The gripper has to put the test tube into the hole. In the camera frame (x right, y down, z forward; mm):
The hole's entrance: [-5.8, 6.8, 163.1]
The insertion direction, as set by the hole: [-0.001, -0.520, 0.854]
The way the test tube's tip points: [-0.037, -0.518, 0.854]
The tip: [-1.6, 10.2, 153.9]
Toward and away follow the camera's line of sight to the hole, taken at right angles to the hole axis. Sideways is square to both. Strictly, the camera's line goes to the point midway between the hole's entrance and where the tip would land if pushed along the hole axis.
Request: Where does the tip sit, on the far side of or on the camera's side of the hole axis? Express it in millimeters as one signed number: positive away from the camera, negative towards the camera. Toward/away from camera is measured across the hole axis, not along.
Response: -2

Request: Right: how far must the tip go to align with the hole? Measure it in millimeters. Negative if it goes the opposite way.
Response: -4

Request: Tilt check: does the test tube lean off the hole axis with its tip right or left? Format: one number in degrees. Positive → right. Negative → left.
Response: -2
